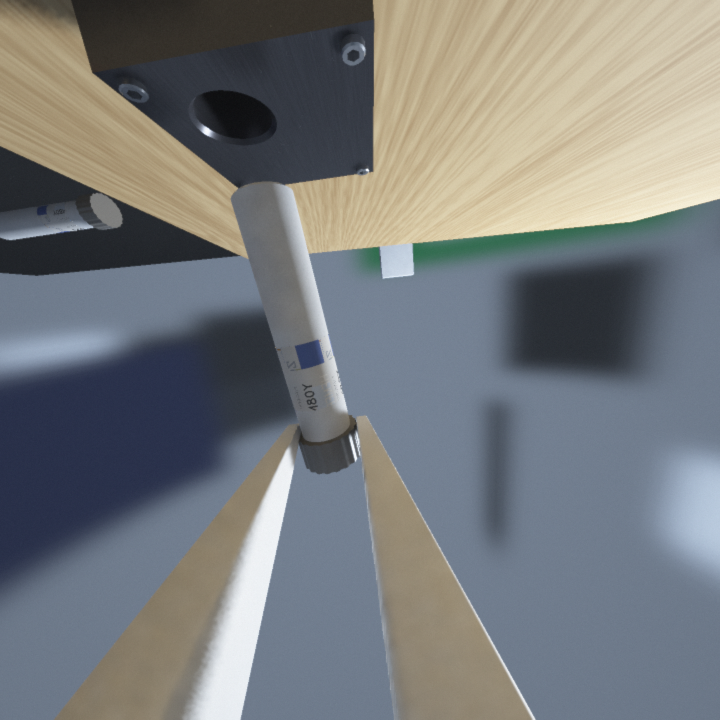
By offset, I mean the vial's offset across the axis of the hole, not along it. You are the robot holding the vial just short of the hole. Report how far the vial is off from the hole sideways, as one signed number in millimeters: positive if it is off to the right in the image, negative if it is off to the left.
+4 mm
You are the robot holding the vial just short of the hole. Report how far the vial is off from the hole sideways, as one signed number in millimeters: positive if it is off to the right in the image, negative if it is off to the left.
+4 mm
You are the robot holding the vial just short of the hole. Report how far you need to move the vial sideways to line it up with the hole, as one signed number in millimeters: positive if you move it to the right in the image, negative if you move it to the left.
-4 mm
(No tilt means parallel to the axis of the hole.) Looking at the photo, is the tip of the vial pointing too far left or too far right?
It's pointing too far left.
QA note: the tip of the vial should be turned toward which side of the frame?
Right
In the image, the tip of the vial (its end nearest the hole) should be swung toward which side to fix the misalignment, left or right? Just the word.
right
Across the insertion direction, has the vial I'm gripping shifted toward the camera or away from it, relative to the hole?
It has shifted away from the camera.
